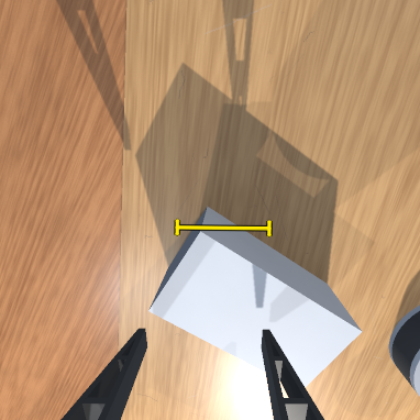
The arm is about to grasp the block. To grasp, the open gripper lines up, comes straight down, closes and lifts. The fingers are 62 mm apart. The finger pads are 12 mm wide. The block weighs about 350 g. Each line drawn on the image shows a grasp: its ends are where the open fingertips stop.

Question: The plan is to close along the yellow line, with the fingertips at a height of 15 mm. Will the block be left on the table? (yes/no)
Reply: yes
